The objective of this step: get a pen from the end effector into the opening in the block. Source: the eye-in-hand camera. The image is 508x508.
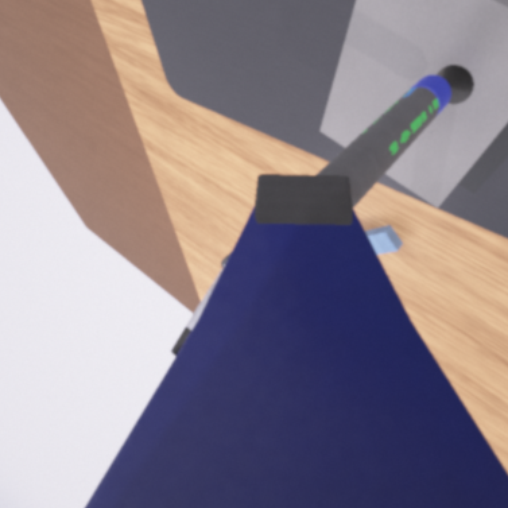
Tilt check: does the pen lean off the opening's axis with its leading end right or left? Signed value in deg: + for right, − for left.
0
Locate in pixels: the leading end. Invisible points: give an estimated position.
(433, 92)
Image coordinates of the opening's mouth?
(453, 85)
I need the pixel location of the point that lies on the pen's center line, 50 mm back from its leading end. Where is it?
(343, 182)
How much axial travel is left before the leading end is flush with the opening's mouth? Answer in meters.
0.0074 m
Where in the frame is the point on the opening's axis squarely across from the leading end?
(443, 95)
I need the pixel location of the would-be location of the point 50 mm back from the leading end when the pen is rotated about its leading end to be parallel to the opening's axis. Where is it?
(344, 185)
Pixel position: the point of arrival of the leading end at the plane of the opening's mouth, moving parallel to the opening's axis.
(443, 82)
